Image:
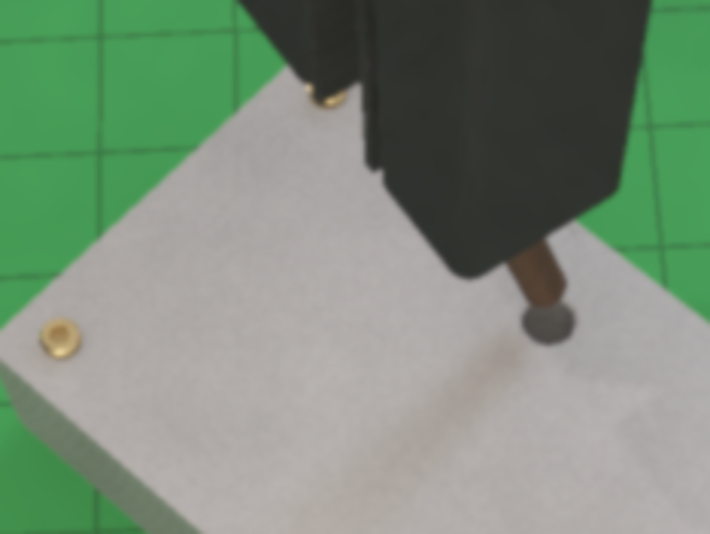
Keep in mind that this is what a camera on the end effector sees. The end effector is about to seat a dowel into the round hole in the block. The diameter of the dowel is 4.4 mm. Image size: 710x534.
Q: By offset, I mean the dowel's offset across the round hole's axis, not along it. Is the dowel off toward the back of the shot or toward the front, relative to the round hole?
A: Toward the back

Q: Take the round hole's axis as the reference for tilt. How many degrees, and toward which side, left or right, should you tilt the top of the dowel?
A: 17 degrees, right

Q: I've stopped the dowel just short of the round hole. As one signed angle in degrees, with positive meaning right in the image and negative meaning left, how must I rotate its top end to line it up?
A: 17°

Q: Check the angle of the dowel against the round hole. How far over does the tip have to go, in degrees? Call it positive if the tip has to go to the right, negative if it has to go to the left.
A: -17°

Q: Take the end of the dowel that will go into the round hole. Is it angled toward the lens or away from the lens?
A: Away from the lens

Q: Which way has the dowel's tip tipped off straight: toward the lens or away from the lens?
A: Away from the lens, by 7°.

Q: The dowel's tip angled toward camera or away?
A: away
